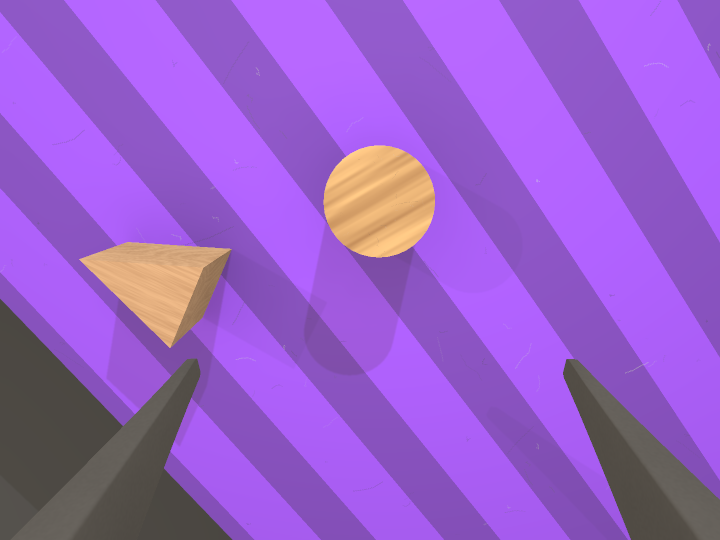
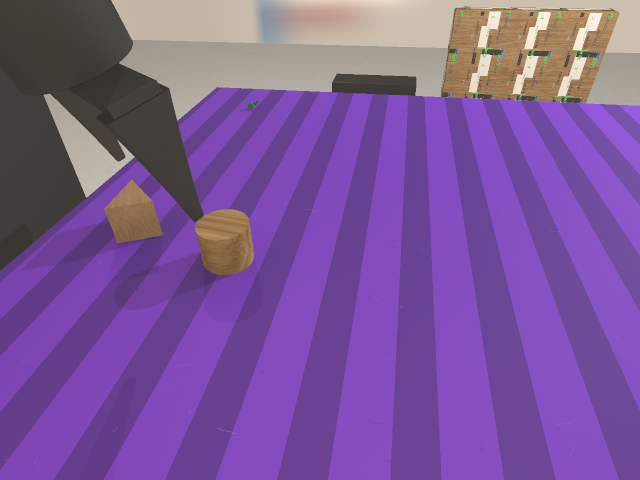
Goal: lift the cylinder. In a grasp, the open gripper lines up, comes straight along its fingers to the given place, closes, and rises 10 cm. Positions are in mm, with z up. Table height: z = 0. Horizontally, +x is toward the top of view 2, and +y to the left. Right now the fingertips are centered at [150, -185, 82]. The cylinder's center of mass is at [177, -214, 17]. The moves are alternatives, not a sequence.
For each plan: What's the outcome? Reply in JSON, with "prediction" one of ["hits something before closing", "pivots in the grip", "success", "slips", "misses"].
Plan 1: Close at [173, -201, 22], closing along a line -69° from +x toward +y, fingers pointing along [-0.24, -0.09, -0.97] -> {"prediction": "success"}
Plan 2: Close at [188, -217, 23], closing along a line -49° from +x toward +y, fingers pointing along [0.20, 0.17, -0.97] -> {"prediction": "success"}
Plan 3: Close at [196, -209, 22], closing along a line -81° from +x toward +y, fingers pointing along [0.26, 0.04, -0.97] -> {"prediction": "slips"}
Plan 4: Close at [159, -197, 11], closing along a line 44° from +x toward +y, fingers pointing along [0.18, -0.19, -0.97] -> {"prediction": "misses"}
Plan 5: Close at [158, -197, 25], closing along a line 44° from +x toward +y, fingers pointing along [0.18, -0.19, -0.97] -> {"prediction": "misses"}
